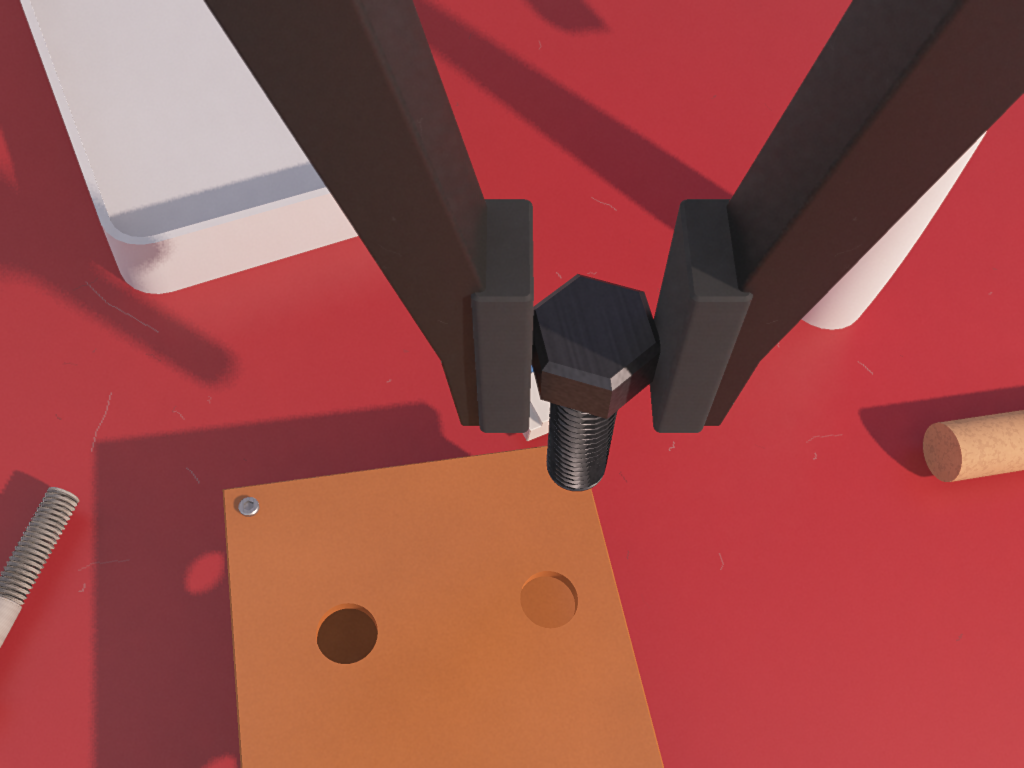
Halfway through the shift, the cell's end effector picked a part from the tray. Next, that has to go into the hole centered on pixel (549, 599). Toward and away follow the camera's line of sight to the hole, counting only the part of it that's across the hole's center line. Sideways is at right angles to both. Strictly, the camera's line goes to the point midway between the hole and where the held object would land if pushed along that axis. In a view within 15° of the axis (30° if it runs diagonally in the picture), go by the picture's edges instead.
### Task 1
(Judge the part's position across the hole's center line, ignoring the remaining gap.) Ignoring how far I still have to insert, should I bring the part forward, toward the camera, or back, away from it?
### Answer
I should bring it forward.
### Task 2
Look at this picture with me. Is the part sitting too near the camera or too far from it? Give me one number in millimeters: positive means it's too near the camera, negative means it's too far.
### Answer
-14.2 mm
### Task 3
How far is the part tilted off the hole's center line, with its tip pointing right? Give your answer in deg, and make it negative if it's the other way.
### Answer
6
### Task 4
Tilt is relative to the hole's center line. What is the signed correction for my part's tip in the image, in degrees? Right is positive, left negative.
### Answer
-6°
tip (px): (575, 465)
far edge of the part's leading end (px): (587, 441)
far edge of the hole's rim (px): (560, 573)
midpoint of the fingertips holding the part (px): (589, 388)
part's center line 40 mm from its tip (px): (590, 358)
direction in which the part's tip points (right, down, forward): [0.00, 0.50, 0.87]
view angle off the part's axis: 25 degrees
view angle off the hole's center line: 19 degrees
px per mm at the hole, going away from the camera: 4.4
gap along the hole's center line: 36.6 mm
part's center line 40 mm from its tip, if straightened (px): (619, 359)
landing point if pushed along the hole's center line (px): (547, 532)
